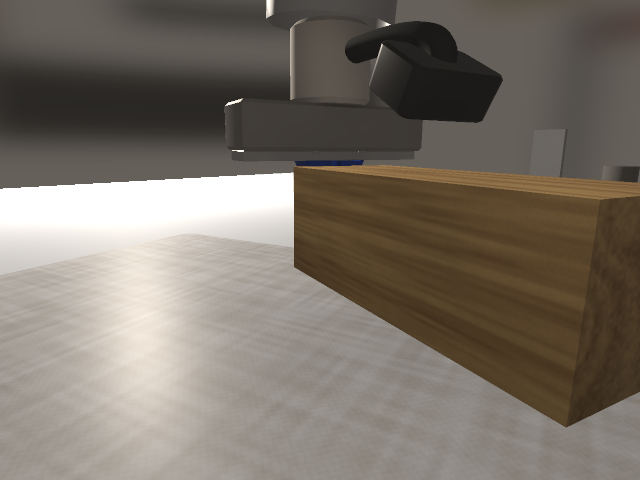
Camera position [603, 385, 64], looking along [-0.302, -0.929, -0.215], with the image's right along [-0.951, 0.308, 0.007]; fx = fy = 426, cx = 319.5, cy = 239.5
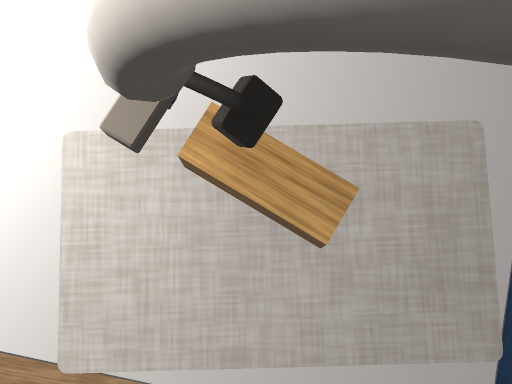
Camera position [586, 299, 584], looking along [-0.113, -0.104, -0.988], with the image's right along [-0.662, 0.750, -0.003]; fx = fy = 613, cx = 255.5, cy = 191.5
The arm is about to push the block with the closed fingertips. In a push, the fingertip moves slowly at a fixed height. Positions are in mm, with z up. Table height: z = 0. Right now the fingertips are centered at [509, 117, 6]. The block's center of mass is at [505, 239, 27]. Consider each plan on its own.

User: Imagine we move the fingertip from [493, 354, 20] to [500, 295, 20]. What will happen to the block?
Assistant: It slides along with almost no turn.

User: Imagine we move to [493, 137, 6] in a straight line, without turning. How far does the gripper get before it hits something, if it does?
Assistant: All the way

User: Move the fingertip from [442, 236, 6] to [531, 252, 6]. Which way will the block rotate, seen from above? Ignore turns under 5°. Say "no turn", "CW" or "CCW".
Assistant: CW

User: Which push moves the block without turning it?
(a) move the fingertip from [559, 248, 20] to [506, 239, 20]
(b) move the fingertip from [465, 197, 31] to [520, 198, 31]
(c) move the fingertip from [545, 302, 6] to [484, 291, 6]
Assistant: (a)

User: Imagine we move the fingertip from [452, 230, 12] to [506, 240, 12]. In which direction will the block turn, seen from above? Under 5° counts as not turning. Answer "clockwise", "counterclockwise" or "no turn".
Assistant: no turn

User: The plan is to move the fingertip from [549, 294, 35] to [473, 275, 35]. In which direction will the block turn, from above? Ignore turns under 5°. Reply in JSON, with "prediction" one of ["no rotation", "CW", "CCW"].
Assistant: {"prediction": "CCW"}

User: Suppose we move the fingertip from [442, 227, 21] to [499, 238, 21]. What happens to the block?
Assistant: It slides along with almost no turn.

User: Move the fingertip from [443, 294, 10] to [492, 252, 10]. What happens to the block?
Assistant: It slides, and turns clockwise by about 20° (seen from above).

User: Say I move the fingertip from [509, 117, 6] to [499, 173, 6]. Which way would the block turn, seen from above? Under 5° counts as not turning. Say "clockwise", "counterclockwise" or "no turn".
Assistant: no turn

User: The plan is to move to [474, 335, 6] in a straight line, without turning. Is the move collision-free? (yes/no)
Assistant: no

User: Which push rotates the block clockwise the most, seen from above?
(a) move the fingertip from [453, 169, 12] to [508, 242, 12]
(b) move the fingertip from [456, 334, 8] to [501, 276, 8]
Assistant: (b)

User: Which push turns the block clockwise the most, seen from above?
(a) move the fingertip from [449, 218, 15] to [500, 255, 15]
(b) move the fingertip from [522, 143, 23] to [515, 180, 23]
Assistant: (a)
